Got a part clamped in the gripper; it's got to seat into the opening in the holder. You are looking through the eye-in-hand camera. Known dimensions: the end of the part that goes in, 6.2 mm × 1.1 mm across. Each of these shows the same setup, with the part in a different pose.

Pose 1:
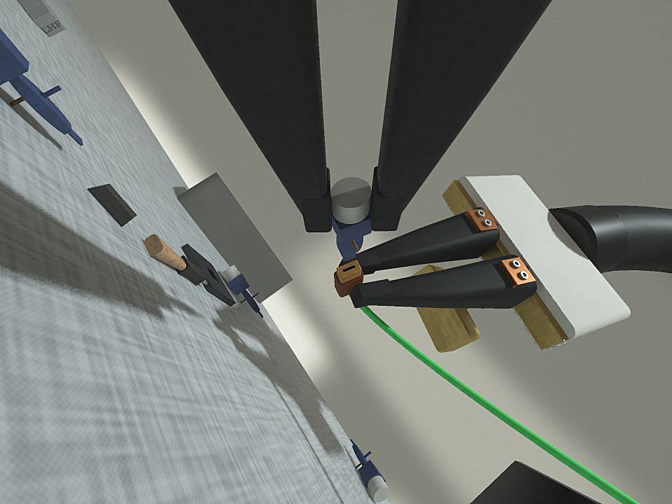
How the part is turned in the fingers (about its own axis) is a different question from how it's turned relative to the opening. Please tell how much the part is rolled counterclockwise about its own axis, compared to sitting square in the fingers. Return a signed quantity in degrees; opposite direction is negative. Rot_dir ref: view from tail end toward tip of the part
23
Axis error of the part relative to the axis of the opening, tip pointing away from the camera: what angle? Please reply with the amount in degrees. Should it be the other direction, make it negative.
0
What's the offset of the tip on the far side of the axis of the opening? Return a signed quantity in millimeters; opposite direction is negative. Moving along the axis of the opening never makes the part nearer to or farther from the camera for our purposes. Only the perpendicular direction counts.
0.0
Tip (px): x=349, y=258
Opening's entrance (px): x=349, y=268
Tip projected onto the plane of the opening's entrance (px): x=348, y=268

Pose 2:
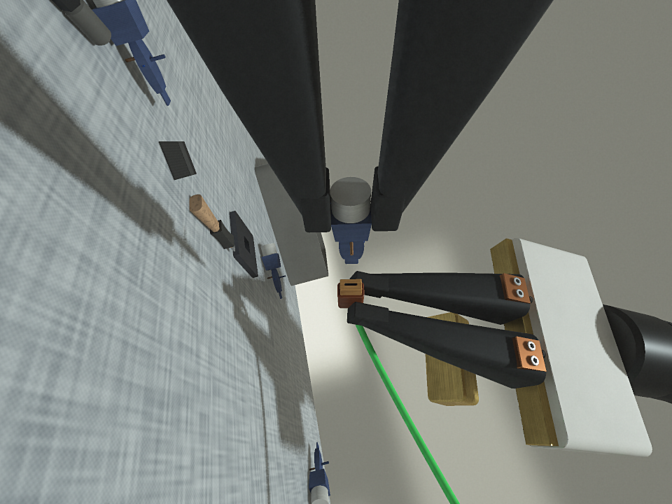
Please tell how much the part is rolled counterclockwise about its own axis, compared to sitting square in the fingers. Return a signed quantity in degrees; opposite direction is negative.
0
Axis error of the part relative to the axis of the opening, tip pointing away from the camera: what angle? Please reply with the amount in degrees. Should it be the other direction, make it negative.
-2
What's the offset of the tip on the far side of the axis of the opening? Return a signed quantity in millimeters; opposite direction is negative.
2.2
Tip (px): x=351, y=262
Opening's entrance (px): x=350, y=284
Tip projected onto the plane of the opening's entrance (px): x=351, y=280

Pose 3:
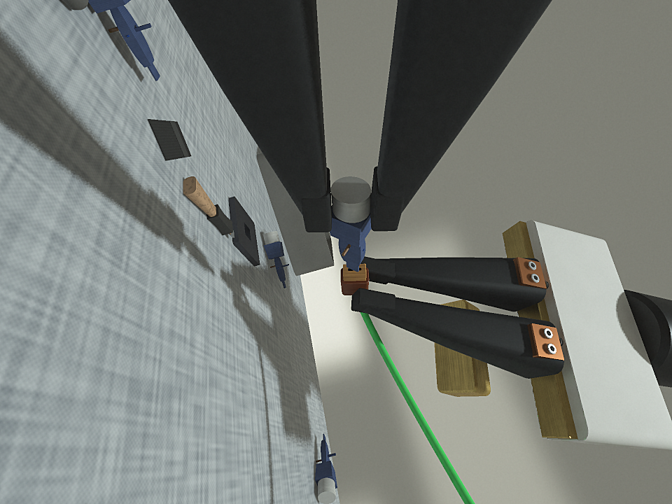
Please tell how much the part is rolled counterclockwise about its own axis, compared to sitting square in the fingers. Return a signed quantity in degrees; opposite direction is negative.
-30
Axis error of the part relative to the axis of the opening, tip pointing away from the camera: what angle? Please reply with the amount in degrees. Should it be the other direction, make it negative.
-8
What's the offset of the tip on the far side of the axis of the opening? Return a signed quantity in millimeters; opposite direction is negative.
-3.1
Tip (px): x=352, y=268
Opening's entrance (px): x=354, y=269
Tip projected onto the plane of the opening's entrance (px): x=352, y=275

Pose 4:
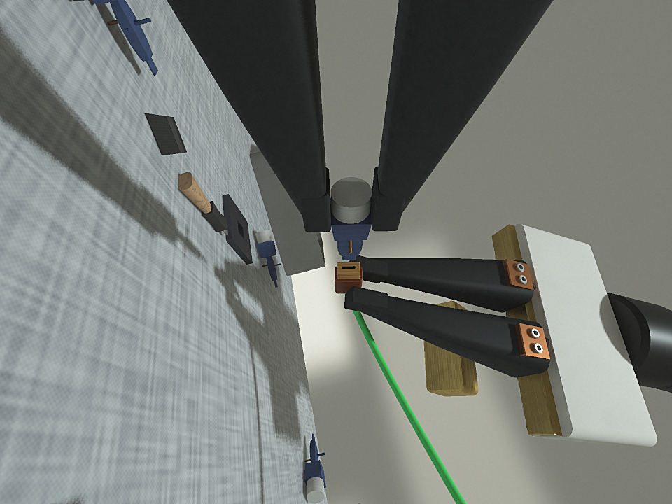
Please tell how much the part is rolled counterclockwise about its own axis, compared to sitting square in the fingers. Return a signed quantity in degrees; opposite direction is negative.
0
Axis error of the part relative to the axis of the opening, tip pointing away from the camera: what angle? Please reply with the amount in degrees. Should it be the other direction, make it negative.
0
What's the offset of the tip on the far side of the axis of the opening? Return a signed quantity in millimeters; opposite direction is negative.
0.1
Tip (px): x=349, y=259
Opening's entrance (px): x=348, y=267
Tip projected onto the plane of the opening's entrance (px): x=348, y=267
